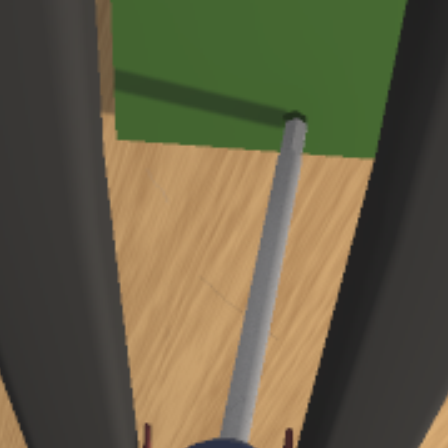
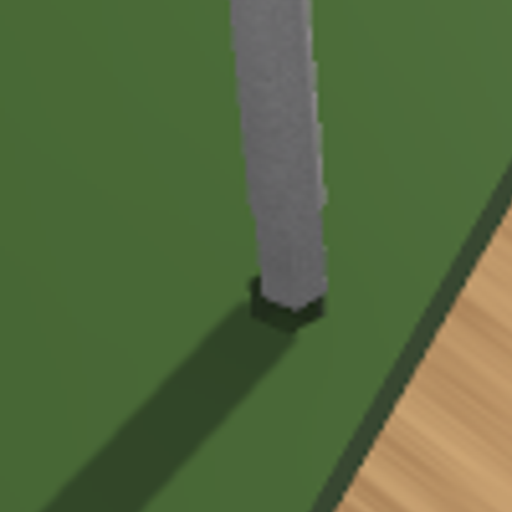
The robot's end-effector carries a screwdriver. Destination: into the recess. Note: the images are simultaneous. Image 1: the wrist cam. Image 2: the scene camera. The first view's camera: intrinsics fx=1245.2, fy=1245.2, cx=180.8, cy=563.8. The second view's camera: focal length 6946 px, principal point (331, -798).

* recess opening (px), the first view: (294, 121)
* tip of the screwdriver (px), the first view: (296, 127)
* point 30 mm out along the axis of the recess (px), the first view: (286, 235)
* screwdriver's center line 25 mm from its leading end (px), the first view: (278, 213)
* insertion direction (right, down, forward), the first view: [0.09, -0.88, 0.47]
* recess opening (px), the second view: (287, 298)
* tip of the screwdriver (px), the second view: (294, 280)
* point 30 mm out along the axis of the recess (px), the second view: (314, 24)
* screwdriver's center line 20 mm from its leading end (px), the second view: (279, 113)
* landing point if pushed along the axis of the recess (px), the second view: (292, 293)
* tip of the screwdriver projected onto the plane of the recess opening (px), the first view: (296, 122)
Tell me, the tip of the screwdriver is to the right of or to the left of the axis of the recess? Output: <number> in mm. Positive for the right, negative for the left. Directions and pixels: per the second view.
0.3
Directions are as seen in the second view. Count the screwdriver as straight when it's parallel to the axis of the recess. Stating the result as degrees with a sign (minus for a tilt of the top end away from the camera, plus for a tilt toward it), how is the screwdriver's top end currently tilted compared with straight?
+3°
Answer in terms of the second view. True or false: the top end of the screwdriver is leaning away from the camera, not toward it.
False
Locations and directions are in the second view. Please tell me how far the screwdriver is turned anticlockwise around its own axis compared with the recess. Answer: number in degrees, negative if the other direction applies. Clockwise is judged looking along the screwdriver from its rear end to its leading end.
0
